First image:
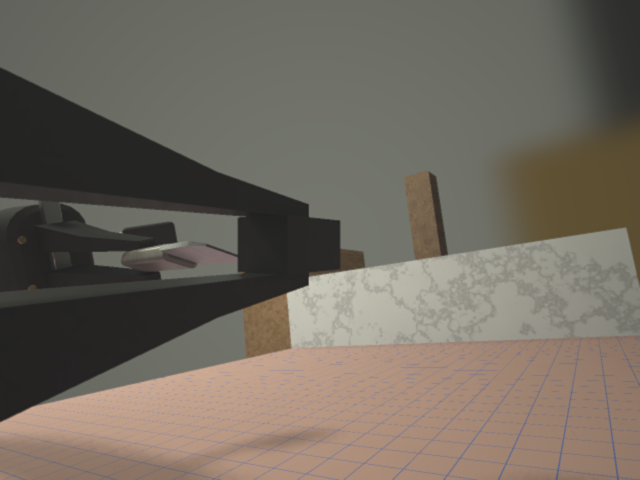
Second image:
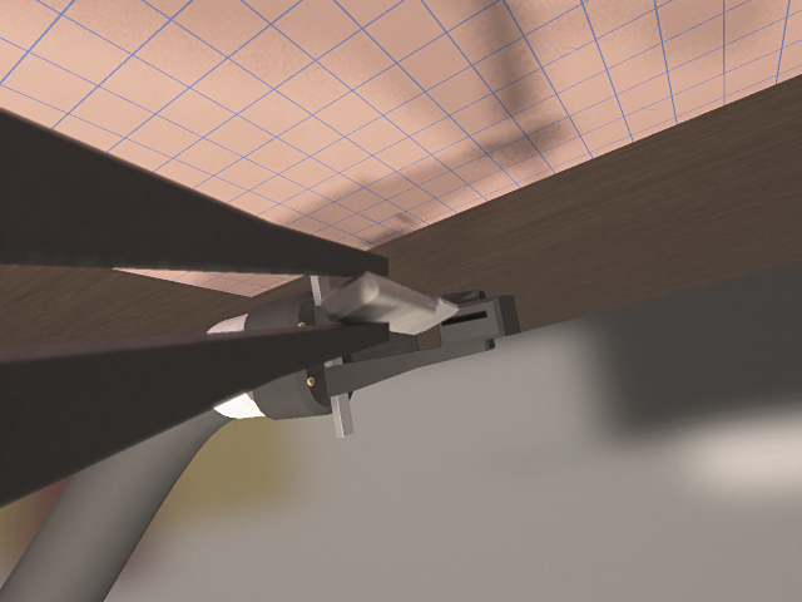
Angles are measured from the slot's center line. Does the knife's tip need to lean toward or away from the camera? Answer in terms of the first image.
It needs to lean away from the camera.
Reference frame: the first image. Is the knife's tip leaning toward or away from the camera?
It's leaning toward the camera.
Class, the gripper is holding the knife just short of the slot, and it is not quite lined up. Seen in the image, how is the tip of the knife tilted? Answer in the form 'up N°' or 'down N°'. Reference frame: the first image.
up 4°
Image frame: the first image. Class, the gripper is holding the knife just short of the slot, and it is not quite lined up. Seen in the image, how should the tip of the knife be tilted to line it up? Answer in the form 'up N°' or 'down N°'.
down 4°
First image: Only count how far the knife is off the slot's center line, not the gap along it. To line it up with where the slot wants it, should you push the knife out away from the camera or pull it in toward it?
Push out
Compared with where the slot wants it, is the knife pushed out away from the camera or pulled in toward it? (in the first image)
Pulled in
